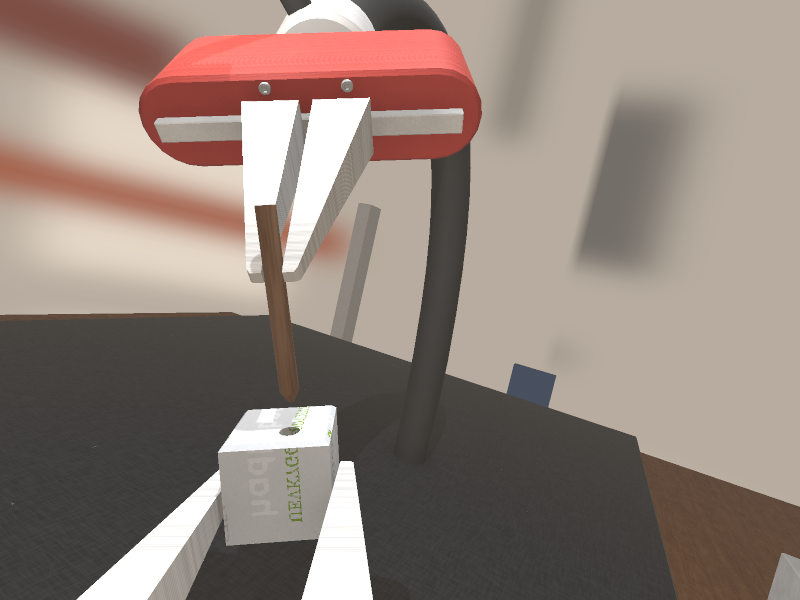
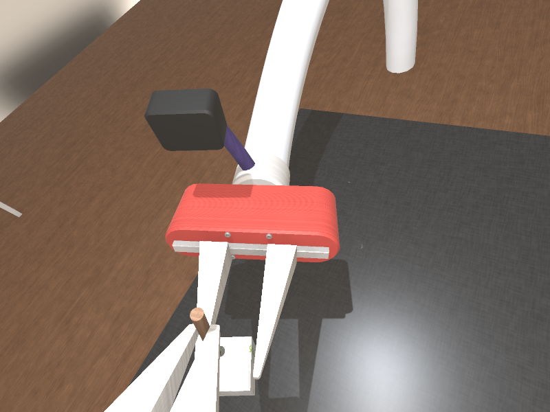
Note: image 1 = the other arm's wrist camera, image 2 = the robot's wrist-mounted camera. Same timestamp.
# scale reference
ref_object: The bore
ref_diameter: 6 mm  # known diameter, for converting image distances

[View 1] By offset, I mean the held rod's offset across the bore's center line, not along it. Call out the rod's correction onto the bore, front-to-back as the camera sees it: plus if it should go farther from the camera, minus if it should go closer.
-3.4 mm

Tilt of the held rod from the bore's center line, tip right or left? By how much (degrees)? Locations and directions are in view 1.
3 degrees right

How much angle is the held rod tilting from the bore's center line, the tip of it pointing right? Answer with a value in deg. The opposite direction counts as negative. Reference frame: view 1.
3

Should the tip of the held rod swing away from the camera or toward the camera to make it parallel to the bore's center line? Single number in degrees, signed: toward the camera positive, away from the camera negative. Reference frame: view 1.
5

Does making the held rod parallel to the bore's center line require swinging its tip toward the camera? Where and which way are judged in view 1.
Yes
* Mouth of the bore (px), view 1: [289, 431]
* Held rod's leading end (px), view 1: [291, 401]
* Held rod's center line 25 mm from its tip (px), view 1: [280, 321]
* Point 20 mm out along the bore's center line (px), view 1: [285, 365]
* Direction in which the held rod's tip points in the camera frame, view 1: [0.07, 0.97, 0.22]
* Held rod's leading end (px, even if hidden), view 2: [216, 355]
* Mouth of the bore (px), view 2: [220, 351]
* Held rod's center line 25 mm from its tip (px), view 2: [209, 340]
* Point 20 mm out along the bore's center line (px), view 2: [213, 343]
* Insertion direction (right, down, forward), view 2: [0.04, 0.60, 0.80]
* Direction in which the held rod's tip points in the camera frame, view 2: [0.00, 0.67, 0.74]
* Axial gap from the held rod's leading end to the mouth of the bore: 7.9 mm
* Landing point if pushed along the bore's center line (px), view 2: [219, 358]
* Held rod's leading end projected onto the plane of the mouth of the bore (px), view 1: [292, 426]
